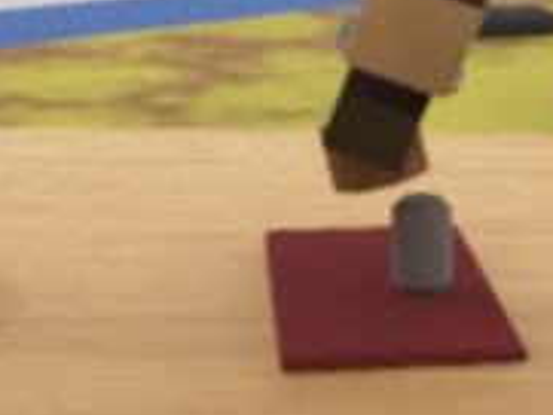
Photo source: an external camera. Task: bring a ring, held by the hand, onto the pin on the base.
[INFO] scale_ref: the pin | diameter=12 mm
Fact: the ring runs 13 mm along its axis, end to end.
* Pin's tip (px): (421, 197)
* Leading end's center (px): (382, 178)
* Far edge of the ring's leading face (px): (382, 168)
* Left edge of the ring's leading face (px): (334, 190)
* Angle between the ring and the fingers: 34 degrees
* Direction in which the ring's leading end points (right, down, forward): [0.23, 0.95, 0.19]
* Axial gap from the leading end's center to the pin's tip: 3.8 mm
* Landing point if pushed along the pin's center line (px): (382, 197)
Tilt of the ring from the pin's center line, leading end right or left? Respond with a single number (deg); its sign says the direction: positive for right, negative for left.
14
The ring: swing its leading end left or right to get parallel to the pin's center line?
Left
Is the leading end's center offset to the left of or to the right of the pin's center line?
Left
